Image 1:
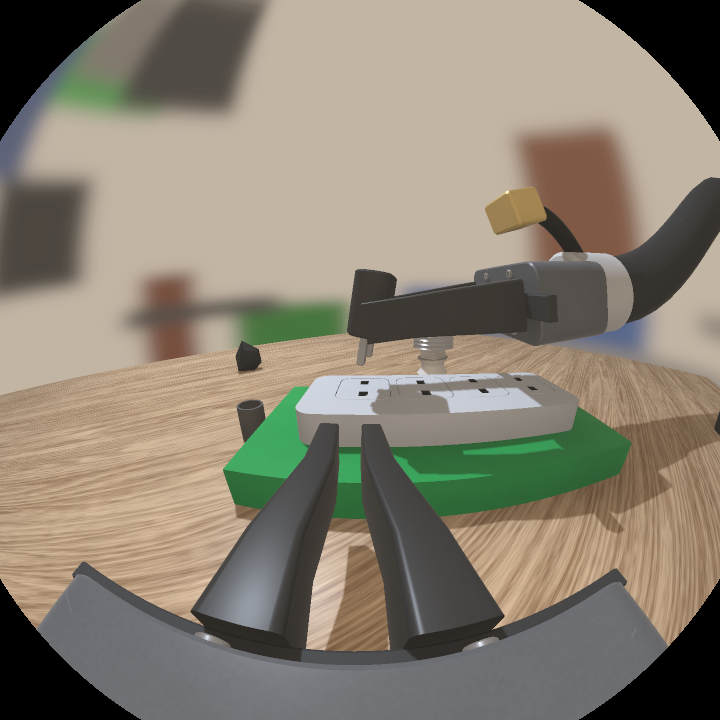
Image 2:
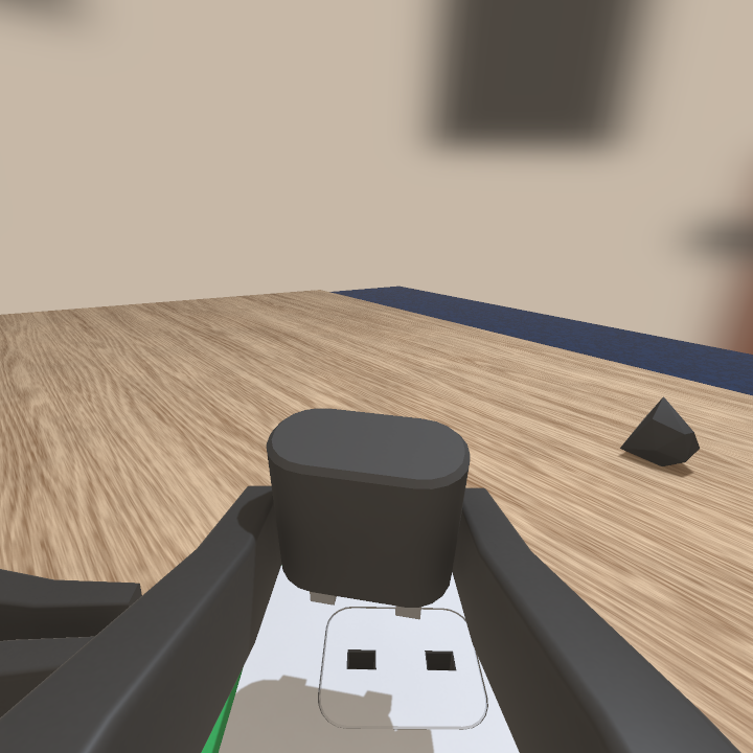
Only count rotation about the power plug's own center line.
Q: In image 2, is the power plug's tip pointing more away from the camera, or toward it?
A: Away
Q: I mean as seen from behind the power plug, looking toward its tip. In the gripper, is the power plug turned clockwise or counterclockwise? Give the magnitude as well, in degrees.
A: Clockwise, 10°
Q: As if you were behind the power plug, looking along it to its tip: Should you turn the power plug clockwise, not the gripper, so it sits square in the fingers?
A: No
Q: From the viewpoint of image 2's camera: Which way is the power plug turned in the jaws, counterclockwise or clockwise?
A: Clockwise
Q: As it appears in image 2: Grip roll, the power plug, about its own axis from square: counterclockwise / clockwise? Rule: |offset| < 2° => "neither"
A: Clockwise
